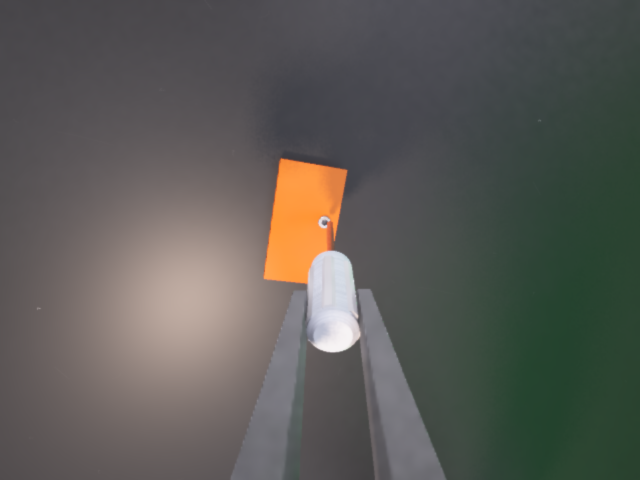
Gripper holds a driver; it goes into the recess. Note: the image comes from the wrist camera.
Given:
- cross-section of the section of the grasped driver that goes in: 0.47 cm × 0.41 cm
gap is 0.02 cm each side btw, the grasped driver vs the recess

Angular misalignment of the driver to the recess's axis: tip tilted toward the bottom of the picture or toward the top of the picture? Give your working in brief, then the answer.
Tip at (330, 223)
50 mm back along its center line: (330, 257)
If it were straight, that would be at (346, 241)
The difference has a component of 16.4 px toward the bottom of the picture
At about 1.69 px/mm, that's 16.4 / 1.69 = 9.7 mm
Its back end leans asin(9.7 / 50) = 11° that way, so its tip points toward the top of the picture
Final answer: Up
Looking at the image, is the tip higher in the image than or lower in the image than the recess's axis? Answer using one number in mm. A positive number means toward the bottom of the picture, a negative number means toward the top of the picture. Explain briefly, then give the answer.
Tip at (330, 223), recess at (324, 222)
Gap along the axis ≈ 11.1 mm
Pushed straight in, it lands at (327, 220)
Its miss has a component of 1.7 px toward the top of the picture
Scale that way ≈ 1.34 px/mm
Offset = 1.7 / 1.34 = 1.3 mm
Final answer: -1.3
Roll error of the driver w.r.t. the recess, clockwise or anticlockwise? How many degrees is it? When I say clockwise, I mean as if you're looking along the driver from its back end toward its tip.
Hard to tell from this view: somewhere between 4 degrees clockwise and 33 degrees anticlockwise. I'd look again from closer, or from another side.
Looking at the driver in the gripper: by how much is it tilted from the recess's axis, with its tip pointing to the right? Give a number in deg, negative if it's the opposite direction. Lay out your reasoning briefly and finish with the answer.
Tip at (330, 223)
50 mm back along its center line: (330, 257)
If it were straight, that would be at (346, 241)
The difference has a component of 14.5 px to the left
At about 1.72 px/mm, that's 14.5 / 1.72 = 8.4 mm
Its back end leans asin(8.4 / 50) = 10° that way, so its tip points to the right
Final answer: 10
